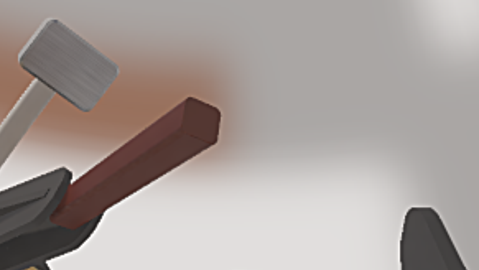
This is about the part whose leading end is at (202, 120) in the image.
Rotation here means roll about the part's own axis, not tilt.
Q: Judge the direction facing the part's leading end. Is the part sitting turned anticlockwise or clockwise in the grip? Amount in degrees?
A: 14° anticlockwise
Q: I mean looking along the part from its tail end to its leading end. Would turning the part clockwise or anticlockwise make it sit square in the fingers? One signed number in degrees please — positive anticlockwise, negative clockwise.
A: 14
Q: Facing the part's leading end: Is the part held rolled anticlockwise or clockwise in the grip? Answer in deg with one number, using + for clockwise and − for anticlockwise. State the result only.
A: -14
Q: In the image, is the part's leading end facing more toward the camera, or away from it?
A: Toward
